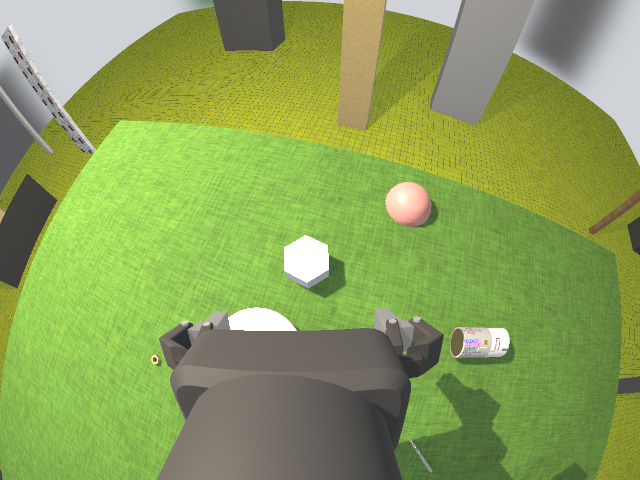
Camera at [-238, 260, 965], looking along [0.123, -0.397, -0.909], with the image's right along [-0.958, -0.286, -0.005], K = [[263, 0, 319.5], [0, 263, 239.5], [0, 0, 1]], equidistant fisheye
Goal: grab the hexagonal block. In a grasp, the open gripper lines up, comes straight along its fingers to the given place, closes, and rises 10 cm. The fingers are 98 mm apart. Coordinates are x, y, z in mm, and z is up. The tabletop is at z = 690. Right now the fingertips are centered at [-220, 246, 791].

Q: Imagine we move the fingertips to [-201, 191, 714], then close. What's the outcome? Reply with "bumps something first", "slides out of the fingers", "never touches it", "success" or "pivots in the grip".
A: slides out of the fingers

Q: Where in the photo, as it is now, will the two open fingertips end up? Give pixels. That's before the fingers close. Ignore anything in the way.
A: [257, 276] and [354, 273]

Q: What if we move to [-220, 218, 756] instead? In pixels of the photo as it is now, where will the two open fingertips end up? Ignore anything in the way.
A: [254, 296] and [374, 293]

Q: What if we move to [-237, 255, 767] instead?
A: [256, 346] and [387, 341]

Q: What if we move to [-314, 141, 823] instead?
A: [407, 204] and [516, 206]

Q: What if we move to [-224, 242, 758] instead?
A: [248, 325] and [372, 322]
